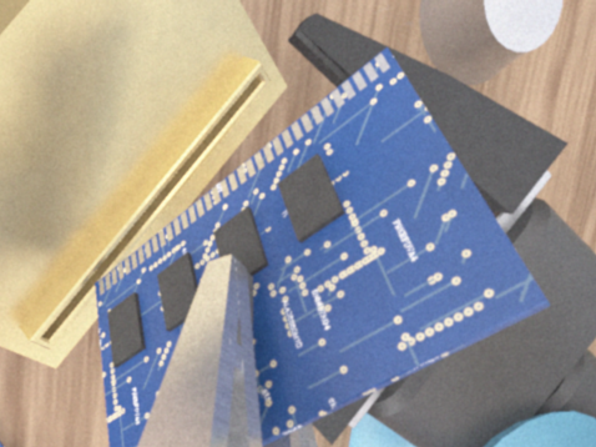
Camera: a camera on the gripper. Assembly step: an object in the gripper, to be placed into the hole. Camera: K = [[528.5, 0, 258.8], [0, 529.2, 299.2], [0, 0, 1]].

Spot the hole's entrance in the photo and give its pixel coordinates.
(155, 207)

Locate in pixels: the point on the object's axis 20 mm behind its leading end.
(245, 274)

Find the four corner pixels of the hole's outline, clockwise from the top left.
(256, 78), (260, 85), (52, 337), (45, 334)

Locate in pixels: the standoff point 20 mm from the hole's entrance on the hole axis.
(211, 248)

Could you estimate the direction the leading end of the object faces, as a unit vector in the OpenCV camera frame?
[-0.23, -0.82, 0.52]

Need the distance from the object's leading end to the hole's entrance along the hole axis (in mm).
18

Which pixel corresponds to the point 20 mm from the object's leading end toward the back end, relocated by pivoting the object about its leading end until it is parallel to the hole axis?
(296, 230)

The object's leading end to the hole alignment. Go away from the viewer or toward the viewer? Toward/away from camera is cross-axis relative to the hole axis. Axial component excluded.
away

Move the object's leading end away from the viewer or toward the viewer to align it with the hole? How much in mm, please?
4 mm away

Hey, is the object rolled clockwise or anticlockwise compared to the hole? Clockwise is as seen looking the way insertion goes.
anticlockwise

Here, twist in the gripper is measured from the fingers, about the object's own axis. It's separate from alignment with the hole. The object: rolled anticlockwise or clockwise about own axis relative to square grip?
anticlockwise

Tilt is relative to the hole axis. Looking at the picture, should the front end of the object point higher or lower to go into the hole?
lower

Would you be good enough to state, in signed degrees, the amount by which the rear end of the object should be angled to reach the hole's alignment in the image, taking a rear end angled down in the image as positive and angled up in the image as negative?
-31°

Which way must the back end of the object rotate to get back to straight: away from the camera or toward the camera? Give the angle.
Away from the camera, 4°
